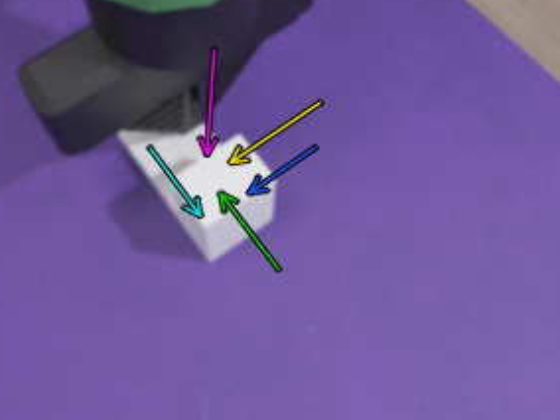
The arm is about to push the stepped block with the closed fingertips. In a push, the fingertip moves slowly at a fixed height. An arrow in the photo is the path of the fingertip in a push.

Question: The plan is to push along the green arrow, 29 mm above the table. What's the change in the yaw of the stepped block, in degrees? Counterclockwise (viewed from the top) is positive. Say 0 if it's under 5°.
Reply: 0

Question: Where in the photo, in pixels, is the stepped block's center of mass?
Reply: (209, 186)

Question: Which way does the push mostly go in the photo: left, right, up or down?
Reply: up

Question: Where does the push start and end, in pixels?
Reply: From (278, 269) to (220, 193)
